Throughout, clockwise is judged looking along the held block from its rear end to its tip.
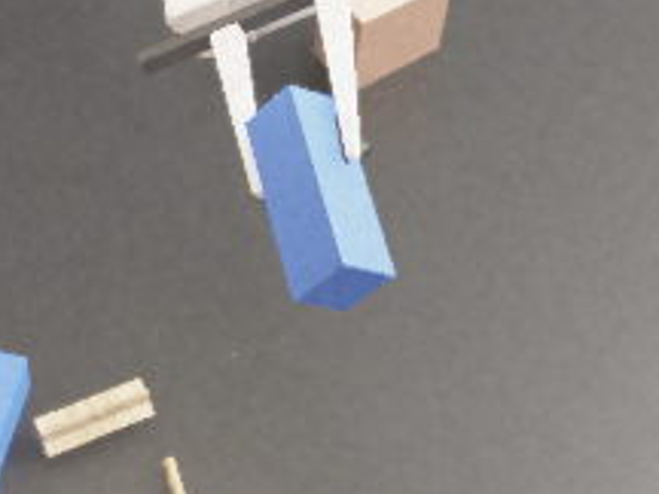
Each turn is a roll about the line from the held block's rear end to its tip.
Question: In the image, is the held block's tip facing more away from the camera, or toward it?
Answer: Toward
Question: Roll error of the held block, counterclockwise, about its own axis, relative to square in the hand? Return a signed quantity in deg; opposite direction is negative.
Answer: -24
